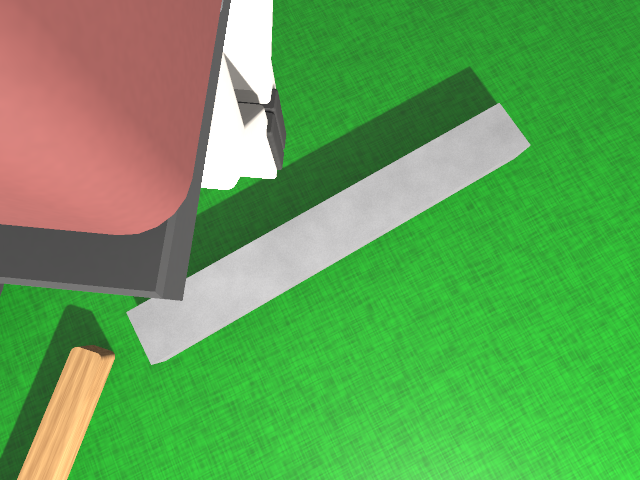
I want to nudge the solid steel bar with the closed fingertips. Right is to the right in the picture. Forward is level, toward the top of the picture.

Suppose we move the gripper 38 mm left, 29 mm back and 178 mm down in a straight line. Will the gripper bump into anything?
Yes.
